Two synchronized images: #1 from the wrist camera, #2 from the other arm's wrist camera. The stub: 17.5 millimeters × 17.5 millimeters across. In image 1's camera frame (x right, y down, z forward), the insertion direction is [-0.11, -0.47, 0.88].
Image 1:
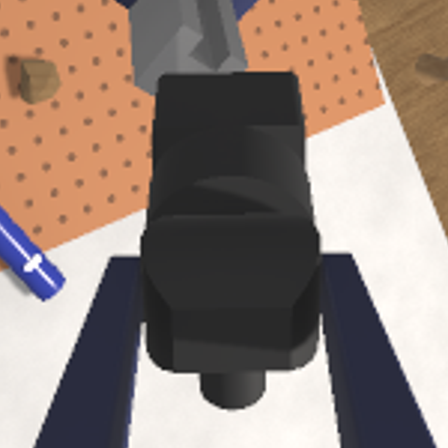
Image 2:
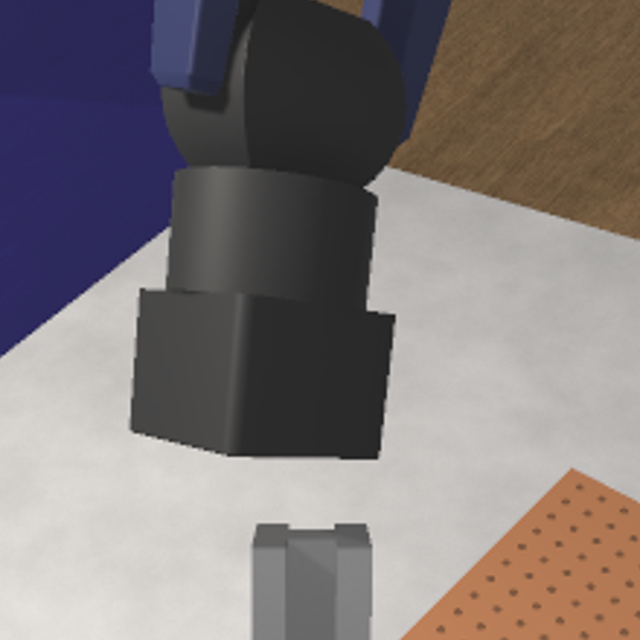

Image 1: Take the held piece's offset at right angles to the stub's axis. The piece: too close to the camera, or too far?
Too far

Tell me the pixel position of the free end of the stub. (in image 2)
(311, 534)

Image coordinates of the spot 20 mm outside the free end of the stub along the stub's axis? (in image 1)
(199, 126)

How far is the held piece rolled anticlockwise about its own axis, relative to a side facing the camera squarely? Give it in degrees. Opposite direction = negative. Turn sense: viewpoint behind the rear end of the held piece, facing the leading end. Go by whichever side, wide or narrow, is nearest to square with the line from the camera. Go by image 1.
0

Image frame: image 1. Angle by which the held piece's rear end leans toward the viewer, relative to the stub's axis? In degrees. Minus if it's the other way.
3

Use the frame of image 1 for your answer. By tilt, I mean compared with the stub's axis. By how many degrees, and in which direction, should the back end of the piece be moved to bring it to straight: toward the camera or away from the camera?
3°, away from the camera

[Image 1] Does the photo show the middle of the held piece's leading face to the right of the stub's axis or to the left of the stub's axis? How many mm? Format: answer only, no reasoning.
5.5 mm right

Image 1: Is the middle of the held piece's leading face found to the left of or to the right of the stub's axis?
Right

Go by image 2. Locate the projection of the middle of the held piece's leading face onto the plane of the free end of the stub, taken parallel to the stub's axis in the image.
(254, 533)

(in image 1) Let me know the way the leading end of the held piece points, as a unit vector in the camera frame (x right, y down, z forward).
[-0.01, -0.44, 0.90]

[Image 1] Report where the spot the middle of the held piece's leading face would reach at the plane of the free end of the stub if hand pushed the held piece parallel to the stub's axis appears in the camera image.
(221, 98)

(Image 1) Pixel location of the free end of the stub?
(191, 75)

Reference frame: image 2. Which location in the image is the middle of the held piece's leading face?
(253, 445)

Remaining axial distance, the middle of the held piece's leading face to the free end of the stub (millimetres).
13.6 mm

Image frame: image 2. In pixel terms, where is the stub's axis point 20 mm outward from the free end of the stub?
(311, 403)

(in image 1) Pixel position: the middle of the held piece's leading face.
(228, 133)

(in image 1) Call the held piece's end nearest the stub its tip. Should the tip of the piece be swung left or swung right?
It should be swung left.

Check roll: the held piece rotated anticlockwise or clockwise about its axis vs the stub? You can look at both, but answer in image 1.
Anticlockwise

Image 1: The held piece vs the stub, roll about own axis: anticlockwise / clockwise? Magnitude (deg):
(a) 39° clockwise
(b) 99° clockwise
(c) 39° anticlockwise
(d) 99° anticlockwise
c
